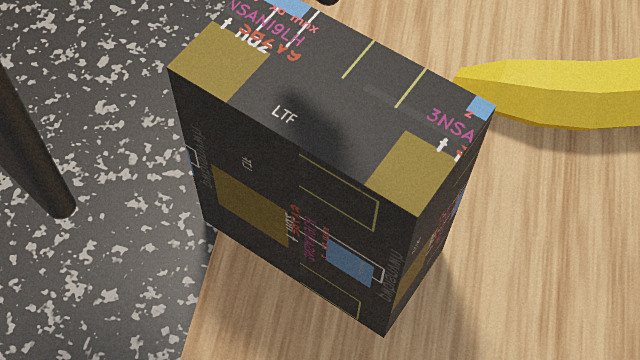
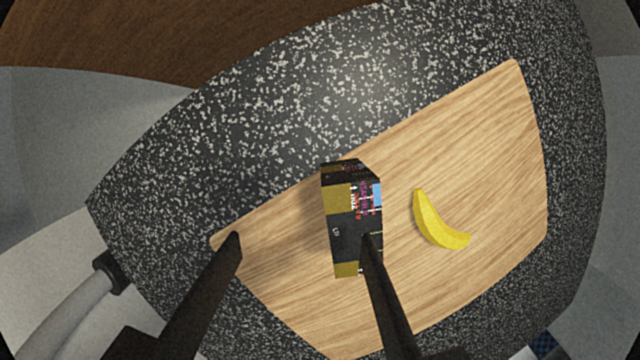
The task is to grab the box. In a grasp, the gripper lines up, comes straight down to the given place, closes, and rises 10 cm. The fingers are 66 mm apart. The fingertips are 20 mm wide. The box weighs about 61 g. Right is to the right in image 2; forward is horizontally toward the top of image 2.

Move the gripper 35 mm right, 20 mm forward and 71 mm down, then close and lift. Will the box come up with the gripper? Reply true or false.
true
